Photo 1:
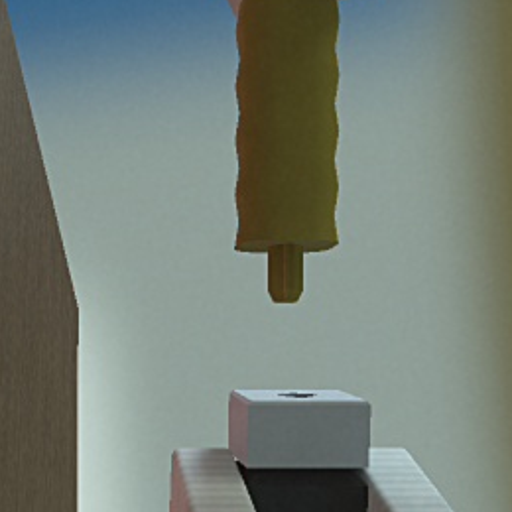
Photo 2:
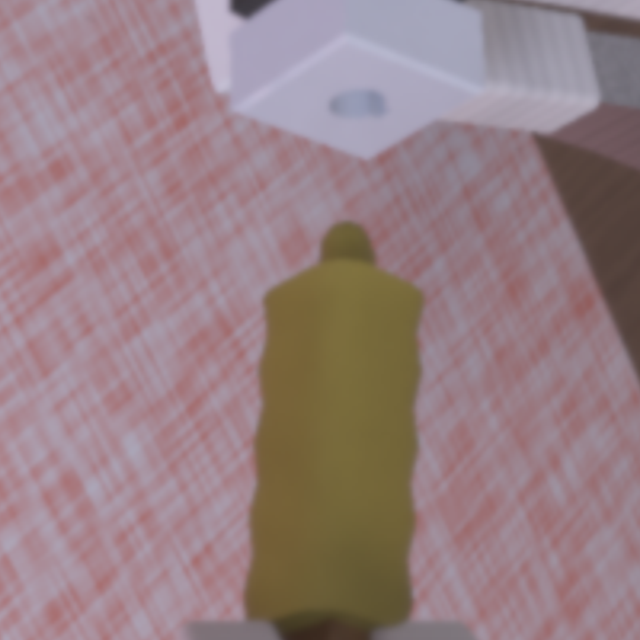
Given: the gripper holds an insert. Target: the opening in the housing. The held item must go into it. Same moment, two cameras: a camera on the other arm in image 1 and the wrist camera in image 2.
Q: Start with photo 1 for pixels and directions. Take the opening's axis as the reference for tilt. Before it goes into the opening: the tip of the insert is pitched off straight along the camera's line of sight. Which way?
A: Toward the lens

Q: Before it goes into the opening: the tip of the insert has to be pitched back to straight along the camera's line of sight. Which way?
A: Away from the lens

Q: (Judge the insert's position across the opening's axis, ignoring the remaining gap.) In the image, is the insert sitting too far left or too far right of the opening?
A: Left

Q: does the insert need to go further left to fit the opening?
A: no

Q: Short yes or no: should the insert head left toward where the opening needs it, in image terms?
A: No
